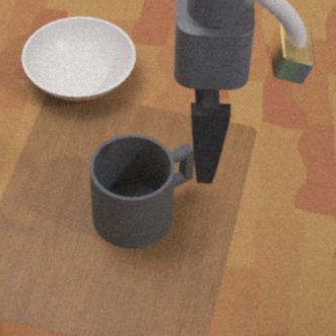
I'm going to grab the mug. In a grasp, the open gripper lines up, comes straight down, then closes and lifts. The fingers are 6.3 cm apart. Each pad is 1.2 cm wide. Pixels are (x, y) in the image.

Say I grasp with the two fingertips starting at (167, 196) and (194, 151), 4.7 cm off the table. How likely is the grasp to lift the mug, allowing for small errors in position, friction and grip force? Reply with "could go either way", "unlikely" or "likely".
unlikely
